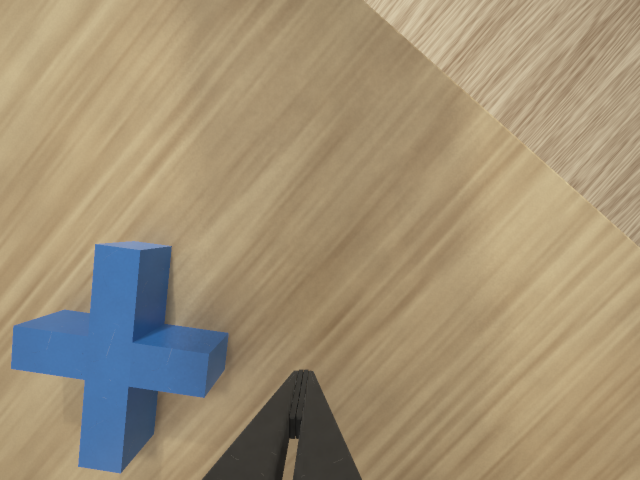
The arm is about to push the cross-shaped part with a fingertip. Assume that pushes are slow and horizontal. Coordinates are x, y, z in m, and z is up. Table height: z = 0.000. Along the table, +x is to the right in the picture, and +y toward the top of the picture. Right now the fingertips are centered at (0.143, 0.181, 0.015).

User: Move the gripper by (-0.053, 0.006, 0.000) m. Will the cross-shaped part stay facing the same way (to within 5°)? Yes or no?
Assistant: Yes

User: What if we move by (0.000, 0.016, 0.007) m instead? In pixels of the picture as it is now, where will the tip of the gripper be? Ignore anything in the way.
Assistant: (301, 346)
